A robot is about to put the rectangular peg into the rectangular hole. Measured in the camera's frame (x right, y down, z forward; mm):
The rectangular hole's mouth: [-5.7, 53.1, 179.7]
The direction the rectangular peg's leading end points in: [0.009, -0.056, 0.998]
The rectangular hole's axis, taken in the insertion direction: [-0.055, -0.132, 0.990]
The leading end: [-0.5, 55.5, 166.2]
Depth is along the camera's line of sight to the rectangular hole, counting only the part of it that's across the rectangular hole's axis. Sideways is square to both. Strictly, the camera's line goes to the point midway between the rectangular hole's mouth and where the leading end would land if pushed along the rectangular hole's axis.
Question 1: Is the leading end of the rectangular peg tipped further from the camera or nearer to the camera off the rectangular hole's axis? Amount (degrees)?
Further, 5 degrees
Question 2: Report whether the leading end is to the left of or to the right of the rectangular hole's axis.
Right
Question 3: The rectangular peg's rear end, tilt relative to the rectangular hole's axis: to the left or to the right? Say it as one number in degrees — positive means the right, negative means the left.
-3
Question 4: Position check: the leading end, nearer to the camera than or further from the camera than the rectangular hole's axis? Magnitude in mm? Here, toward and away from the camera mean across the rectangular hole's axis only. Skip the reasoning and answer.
Further, 0.9 mm
